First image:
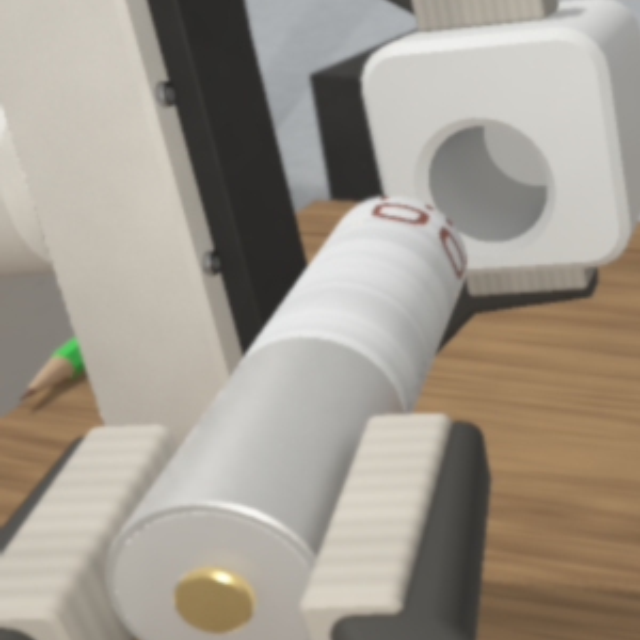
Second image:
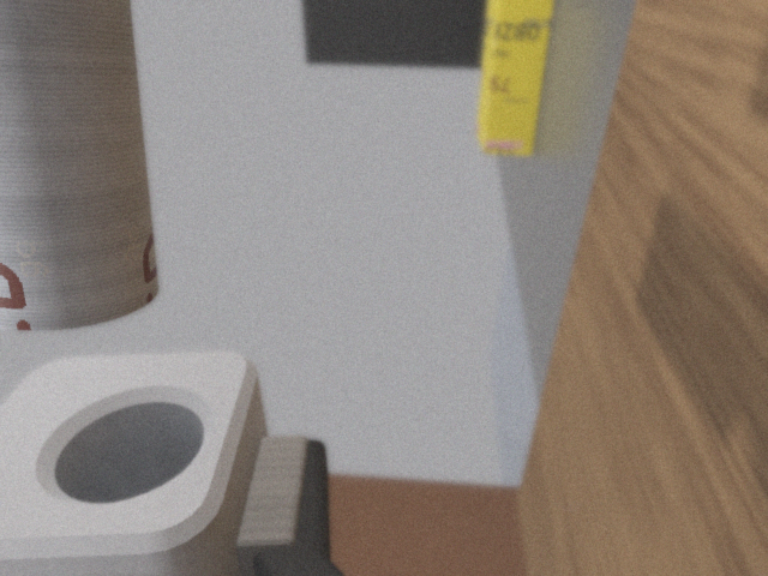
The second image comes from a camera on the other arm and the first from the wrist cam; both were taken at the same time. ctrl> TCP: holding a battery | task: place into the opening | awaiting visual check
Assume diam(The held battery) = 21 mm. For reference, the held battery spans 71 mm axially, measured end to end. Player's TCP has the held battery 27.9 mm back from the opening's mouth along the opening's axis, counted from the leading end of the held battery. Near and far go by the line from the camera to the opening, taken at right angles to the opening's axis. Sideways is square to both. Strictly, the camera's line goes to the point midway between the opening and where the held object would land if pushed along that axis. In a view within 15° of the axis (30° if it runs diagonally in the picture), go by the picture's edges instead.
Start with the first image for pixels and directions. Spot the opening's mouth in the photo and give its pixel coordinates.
[484, 188]
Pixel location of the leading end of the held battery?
[400, 257]
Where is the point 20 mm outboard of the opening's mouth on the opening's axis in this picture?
[446, 227]
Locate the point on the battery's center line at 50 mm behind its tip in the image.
[290, 459]
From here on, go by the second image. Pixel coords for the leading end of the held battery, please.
[71, 298]
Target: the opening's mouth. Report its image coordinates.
[128, 437]
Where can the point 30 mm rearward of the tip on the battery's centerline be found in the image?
[30, 40]
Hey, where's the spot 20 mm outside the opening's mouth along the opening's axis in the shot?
[93, 330]
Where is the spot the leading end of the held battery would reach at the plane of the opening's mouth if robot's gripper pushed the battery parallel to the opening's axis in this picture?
[126, 461]
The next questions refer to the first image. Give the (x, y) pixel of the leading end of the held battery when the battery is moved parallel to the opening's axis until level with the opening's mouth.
[459, 198]
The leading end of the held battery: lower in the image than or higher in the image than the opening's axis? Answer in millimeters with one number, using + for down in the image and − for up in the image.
2.1
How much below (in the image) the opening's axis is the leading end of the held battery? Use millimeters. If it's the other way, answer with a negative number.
2.1
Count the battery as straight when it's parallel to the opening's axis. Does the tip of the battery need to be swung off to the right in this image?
Yes.
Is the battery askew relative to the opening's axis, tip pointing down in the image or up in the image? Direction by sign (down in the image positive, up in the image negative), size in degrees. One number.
-4
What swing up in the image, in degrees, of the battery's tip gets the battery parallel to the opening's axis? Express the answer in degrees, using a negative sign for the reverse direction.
-4
